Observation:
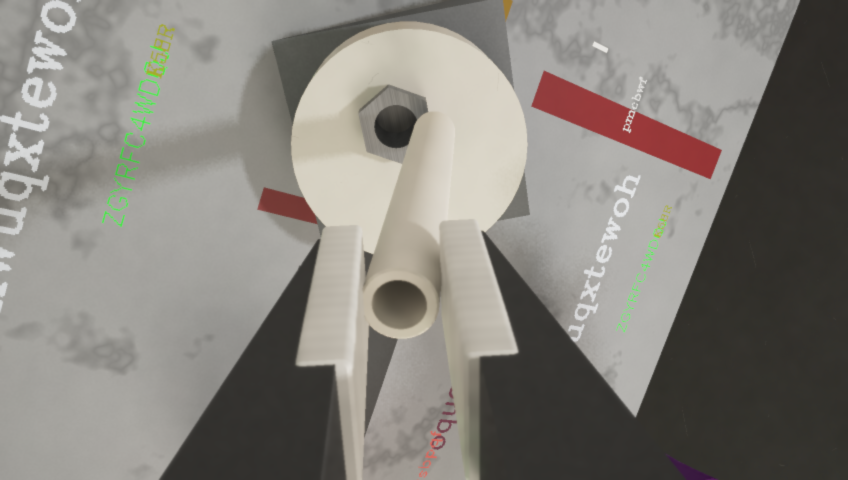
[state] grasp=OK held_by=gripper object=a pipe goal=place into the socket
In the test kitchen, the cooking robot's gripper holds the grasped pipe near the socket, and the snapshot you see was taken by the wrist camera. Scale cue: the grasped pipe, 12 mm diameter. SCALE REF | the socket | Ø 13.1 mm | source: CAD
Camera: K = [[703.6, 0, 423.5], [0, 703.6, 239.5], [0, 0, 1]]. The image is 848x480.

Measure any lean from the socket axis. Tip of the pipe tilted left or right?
Right

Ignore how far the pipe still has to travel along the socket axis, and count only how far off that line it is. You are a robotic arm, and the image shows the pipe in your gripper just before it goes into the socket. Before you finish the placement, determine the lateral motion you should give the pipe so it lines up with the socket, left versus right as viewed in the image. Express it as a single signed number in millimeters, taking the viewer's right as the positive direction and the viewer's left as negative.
-10.9 mm

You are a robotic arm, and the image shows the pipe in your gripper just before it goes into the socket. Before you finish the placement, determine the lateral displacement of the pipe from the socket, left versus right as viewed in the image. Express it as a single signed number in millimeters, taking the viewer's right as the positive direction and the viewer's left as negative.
+10.9 mm
